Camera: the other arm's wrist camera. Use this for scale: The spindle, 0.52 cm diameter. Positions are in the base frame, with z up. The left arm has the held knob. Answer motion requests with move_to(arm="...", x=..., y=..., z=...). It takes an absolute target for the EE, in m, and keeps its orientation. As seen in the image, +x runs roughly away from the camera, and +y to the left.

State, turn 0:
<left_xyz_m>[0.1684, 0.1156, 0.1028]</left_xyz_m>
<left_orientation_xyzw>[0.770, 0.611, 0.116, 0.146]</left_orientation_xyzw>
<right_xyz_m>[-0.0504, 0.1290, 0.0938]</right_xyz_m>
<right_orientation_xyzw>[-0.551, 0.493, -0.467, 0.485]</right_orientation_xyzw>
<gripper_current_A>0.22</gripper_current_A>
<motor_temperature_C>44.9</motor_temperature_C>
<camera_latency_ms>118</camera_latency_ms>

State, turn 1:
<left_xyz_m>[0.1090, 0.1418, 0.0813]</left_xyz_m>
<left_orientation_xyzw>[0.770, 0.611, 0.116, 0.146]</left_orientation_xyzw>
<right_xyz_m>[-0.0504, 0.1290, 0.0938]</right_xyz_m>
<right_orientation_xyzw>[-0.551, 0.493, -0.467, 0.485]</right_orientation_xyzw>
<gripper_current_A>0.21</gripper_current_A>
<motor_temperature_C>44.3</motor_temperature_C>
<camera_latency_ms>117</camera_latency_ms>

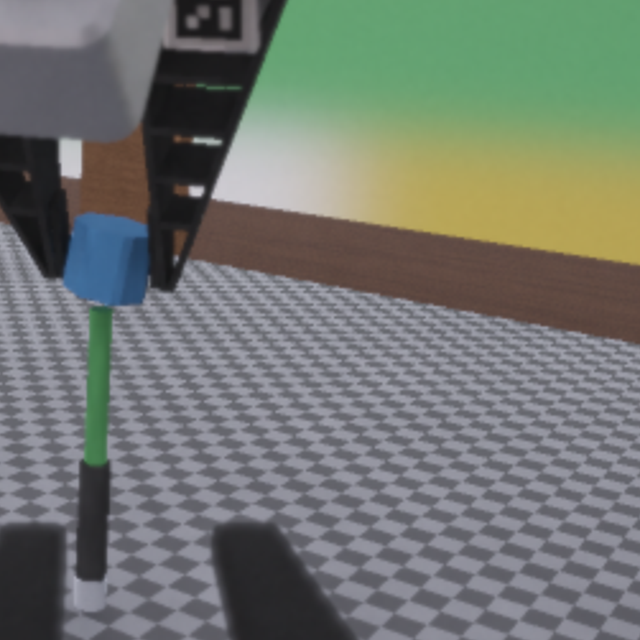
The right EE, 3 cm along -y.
move_to(arm="right", x=-0.0504, y=0.0990, z=0.0938)
